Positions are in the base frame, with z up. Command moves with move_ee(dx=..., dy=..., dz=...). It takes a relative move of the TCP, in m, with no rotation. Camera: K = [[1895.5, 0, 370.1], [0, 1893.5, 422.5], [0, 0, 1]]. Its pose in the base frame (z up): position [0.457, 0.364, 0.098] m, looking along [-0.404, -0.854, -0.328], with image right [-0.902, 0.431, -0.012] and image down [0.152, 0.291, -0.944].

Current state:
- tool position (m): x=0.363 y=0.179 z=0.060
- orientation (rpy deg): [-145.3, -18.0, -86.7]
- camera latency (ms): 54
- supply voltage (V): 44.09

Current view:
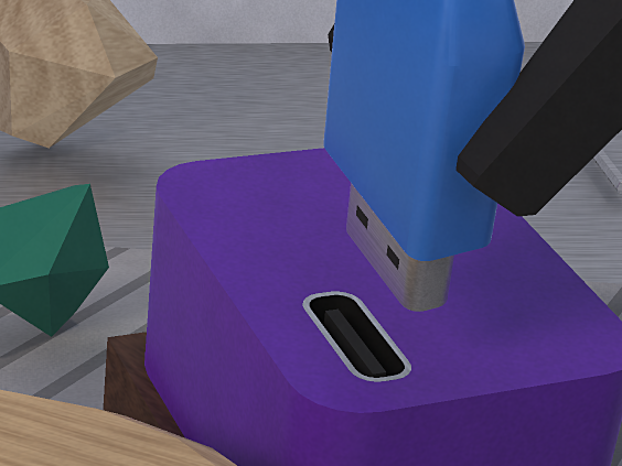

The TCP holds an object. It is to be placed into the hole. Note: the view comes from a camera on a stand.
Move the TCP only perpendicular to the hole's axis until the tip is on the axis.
move_ee(dx=0.002, dy=-0.003, dz=0.001)
